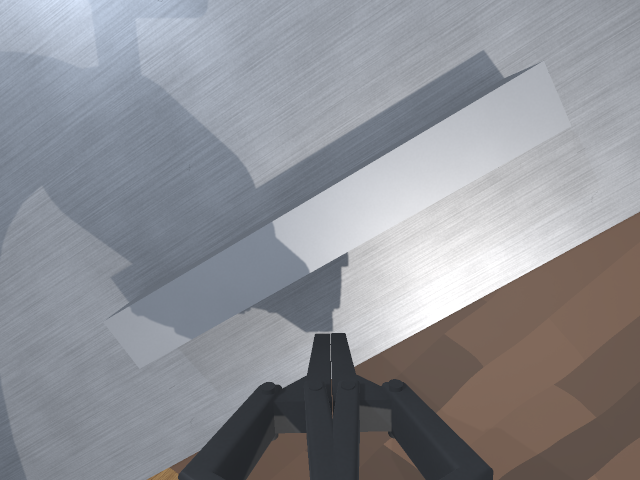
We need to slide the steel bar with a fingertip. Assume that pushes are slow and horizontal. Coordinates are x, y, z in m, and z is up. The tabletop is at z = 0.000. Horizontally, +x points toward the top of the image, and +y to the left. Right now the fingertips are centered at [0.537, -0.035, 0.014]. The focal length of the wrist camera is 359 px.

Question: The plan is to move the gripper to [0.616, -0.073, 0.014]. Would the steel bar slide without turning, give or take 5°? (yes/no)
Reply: no
